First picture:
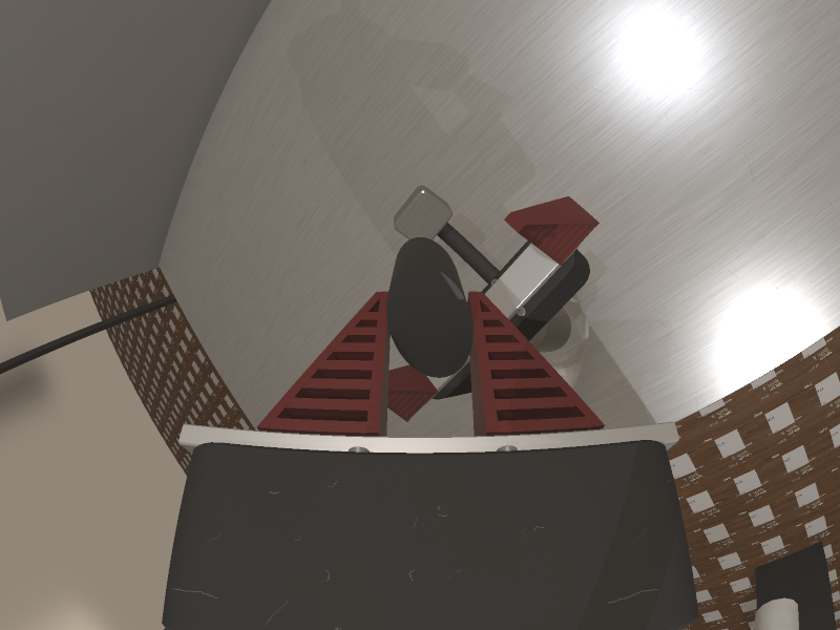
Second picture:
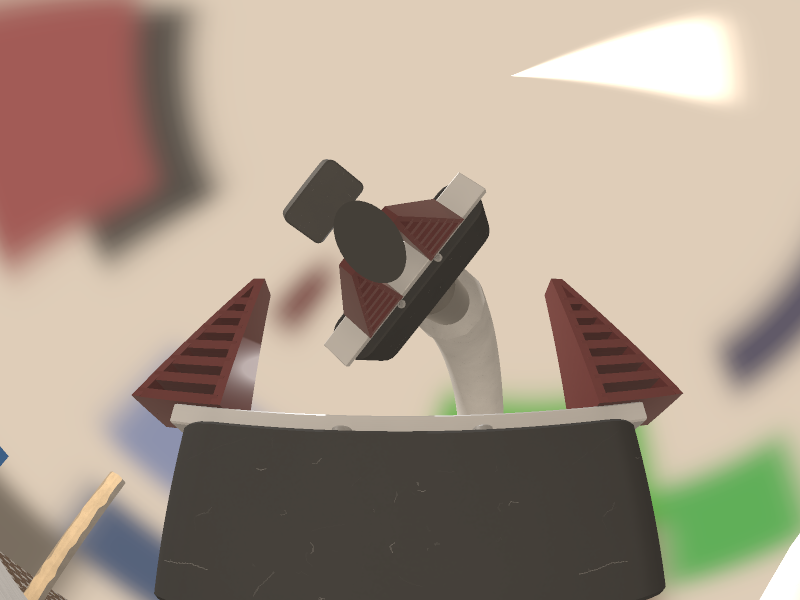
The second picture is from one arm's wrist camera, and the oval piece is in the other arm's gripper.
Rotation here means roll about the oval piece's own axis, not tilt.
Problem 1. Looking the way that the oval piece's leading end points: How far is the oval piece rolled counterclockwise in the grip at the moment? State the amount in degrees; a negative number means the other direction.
+17
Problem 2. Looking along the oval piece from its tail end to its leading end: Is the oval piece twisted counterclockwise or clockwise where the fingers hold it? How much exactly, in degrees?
Counterclockwise, 17°
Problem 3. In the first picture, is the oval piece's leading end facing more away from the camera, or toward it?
Away
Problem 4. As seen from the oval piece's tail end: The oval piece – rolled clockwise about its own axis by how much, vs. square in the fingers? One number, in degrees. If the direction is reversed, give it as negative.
-17
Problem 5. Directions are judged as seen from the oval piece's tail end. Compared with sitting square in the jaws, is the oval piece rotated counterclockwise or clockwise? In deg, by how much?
Counterclockwise, 17°
